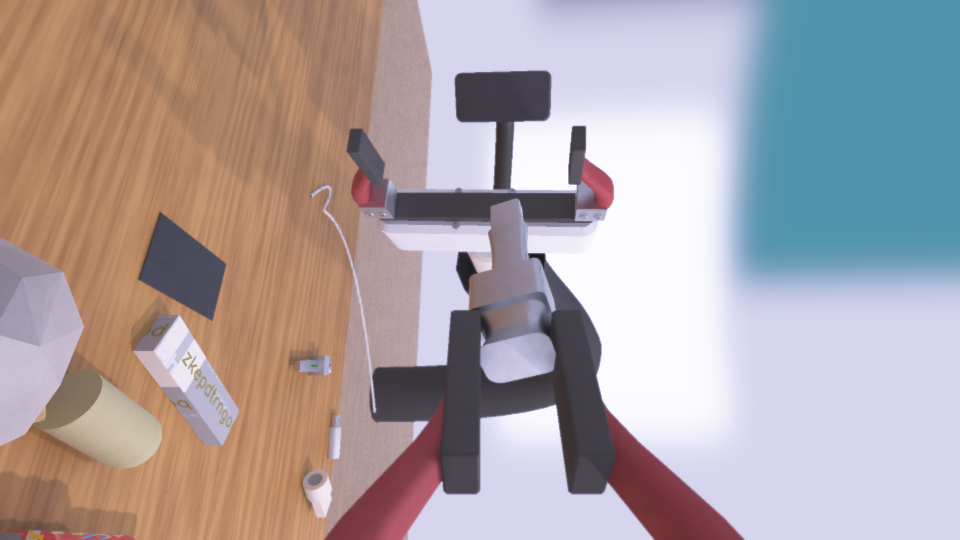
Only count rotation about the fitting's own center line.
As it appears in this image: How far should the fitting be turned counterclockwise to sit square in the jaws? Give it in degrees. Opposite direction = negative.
-19
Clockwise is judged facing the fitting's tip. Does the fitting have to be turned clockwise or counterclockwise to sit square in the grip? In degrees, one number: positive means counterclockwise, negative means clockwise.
19
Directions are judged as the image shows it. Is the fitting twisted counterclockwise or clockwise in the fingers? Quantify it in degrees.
Counterclockwise, 19 degrees
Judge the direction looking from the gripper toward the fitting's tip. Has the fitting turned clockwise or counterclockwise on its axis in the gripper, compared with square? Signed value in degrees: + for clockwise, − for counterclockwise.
-19
